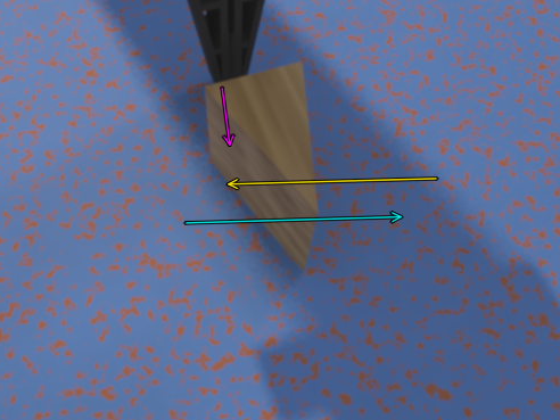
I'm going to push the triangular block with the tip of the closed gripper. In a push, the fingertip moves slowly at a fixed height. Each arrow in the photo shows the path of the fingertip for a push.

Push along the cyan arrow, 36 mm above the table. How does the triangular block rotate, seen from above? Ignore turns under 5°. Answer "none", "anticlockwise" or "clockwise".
anticlockwise
